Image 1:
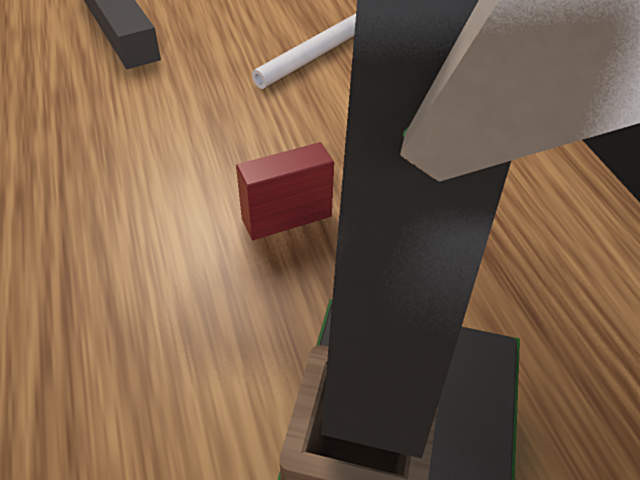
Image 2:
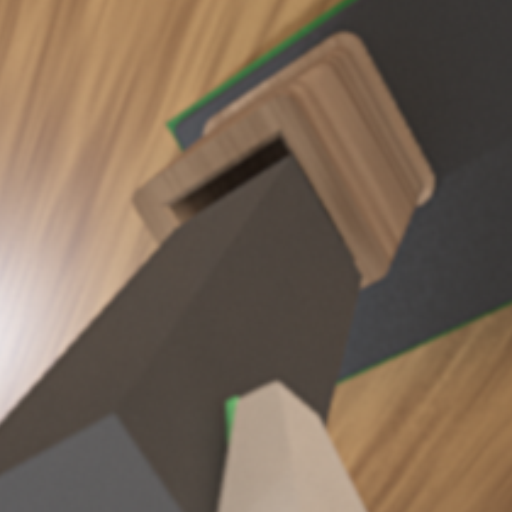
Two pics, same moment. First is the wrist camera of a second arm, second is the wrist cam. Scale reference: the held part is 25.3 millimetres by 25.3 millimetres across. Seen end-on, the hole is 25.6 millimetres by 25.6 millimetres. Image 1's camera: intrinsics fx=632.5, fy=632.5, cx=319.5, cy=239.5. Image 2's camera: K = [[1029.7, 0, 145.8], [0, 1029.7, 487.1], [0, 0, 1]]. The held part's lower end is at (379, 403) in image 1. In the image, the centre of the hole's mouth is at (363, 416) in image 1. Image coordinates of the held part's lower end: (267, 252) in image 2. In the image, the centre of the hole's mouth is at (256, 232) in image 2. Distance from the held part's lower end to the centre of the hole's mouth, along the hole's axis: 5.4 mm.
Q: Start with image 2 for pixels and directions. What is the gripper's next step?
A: Swing the held part's tail end 5° left and 4° down in the image, pivoting on its tip. Shift the held part 4 mm left and 2 mm up in the image. Then guide it straight in.
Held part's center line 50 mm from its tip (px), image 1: (404, 268)
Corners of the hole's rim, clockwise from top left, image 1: (328, 365), (418, 385), (404, 474), (305, 450)
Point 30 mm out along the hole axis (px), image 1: (373, 358)
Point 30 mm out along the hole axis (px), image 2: (211, 288)
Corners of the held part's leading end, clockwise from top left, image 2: (175, 228), (292, 154), (363, 276), (245, 340)
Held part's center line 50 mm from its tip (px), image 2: (215, 345)
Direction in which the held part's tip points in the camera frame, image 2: [0.25, -0.46, 0.85]
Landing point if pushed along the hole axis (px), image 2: (274, 242)
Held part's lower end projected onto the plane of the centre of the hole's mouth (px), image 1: (377, 412)
